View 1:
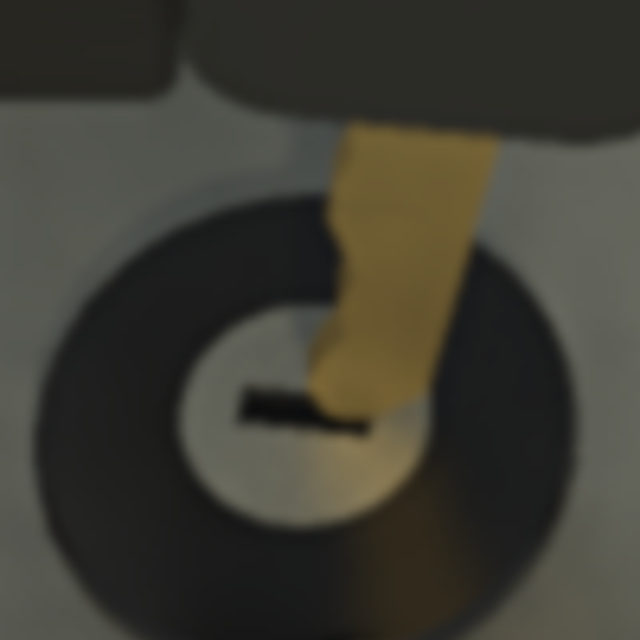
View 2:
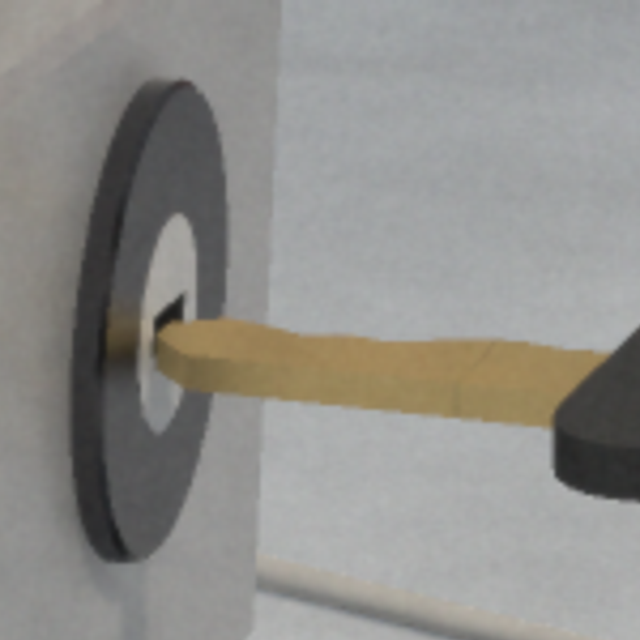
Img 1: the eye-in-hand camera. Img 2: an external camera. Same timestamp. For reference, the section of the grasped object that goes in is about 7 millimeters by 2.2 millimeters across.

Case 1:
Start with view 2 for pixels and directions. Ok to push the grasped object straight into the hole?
No. Tilt the grasped object's back end 10 degrees to the far side, pivoting on its tip. Roll it 7 degrees clockwise, as seen from its back end. Move the grasped object 1.3 mm toward the top of the picture and 2.0 mm to the far side. Then push it straight in.
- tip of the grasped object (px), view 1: [350, 399]
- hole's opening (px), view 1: [306, 411]
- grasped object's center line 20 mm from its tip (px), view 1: [404, 188]
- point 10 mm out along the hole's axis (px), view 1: [296, 304]
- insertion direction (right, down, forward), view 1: [0.00, 0.70, 0.71]
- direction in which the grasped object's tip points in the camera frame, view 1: [-0.16, 0.67, 0.73]
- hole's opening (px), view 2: [167, 323]
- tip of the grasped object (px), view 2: [163, 346]
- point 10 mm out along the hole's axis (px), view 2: [333, 335]
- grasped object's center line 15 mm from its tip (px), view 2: [401, 370]
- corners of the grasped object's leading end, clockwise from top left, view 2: [155, 335], [170, 322], [171, 357], [156, 370]
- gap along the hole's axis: 0.4 mm
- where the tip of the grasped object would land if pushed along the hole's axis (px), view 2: [157, 346]
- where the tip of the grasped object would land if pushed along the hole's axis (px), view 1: [351, 403]
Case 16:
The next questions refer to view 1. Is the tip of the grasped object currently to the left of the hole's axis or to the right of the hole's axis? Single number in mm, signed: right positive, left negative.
2.4
